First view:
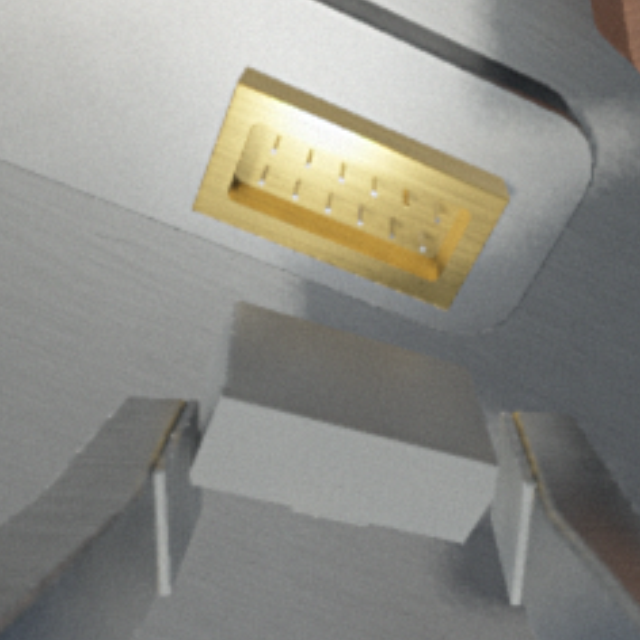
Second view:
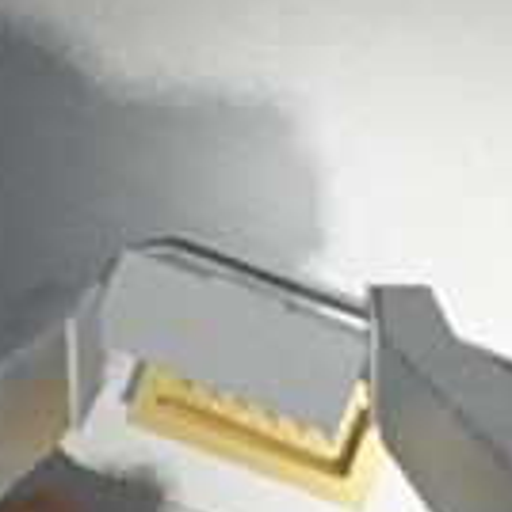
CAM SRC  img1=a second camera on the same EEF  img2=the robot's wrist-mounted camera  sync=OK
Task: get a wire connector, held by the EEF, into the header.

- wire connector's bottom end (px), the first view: (341, 370)
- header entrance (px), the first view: (350, 205)
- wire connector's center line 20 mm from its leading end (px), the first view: (351, 459)
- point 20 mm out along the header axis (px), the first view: (345, 258)
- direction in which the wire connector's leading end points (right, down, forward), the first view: [-0.12, -0.54, 0.83]
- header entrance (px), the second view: (264, 409)
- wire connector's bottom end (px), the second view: (256, 330)
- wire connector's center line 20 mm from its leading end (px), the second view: (232, 340)
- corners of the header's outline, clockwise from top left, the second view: (182, 335), (375, 410), (346, 483), (153, 407)
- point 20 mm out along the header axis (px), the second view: (257, 431)
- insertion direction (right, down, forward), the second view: [0.00, 0.00, 1.00]
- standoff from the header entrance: 23.0 mm
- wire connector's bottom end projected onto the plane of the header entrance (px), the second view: (265, 315)
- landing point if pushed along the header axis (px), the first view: (347, 298)
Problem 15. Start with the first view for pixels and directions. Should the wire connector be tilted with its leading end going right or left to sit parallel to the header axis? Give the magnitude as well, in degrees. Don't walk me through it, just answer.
right, 6.5 degrees
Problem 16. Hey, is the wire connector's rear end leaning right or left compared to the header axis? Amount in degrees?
right, 6.5 degrees
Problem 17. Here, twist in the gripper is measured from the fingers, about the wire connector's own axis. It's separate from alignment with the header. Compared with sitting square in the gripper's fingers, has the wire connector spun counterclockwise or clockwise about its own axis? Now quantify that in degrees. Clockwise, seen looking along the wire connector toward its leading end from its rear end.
clockwise, 20.9 degrees
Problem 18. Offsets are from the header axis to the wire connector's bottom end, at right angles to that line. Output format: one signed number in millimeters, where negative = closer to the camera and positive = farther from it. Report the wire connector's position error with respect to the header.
17.9
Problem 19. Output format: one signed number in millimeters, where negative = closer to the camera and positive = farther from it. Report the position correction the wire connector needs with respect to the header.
-17.9
